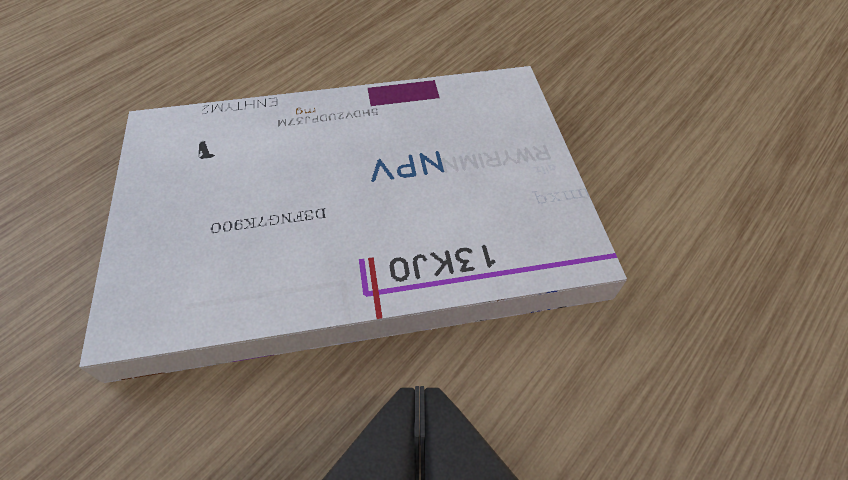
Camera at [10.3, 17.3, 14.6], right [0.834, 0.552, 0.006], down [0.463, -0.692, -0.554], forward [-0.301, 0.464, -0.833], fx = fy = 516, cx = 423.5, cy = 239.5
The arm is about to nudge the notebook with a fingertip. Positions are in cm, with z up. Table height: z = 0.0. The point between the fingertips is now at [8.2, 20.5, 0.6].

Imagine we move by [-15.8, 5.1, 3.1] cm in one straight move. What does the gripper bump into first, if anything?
The notebook
